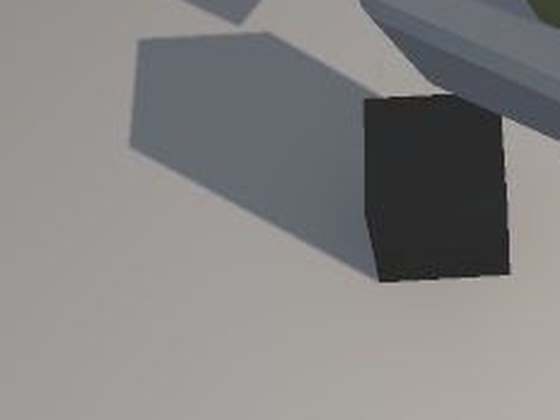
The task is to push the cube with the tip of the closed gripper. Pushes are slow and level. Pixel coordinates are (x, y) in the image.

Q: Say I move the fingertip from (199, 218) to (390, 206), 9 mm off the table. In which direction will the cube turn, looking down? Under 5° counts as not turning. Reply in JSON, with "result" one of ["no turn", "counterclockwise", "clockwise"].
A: {"result": "no turn"}
